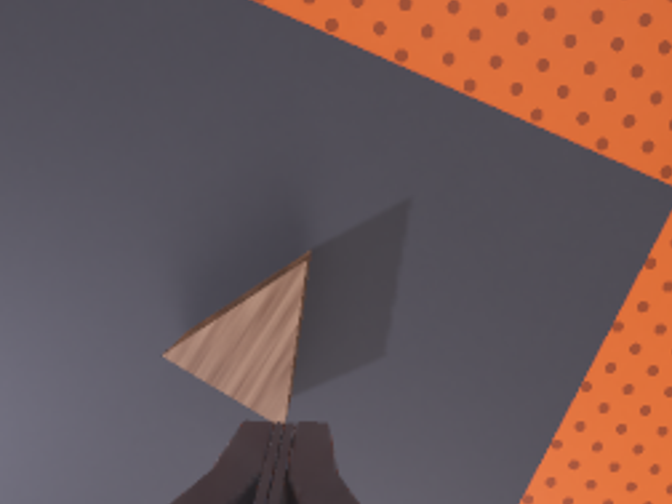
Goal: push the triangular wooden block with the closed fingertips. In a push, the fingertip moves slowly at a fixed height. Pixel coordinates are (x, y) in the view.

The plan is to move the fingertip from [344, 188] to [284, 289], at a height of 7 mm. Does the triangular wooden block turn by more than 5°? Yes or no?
No
